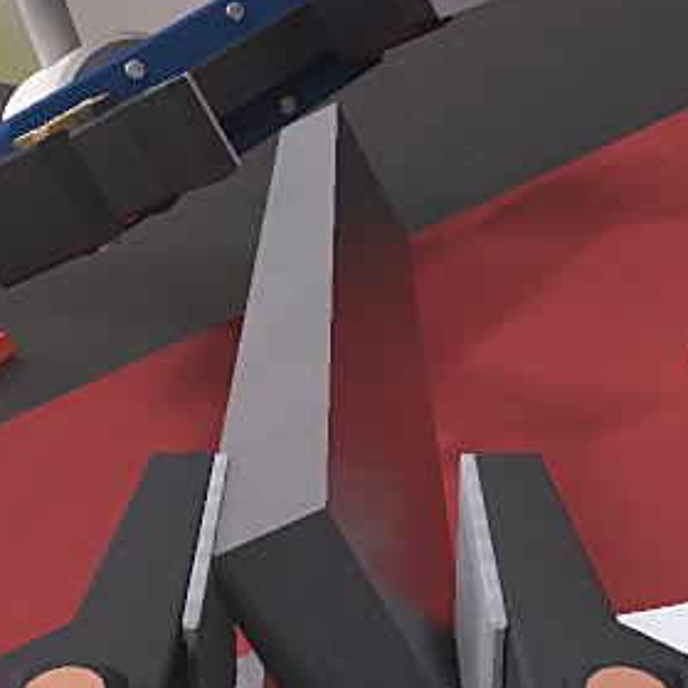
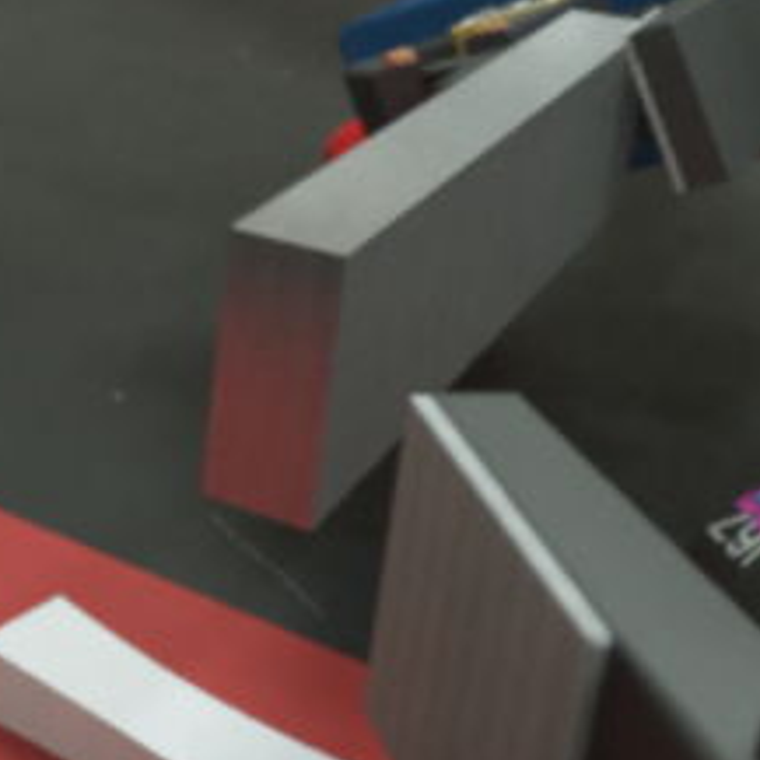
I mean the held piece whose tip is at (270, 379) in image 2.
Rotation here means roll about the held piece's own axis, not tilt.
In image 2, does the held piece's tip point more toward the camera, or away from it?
toward

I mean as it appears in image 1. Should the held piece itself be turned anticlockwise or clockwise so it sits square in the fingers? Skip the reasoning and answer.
clockwise

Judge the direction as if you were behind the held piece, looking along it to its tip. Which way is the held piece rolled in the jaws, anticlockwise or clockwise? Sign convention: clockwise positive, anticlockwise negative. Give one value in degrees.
-27

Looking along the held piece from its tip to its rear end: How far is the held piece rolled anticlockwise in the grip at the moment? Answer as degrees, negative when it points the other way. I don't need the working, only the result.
-27

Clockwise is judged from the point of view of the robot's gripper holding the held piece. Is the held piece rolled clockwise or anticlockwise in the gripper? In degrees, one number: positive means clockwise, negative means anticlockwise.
-27
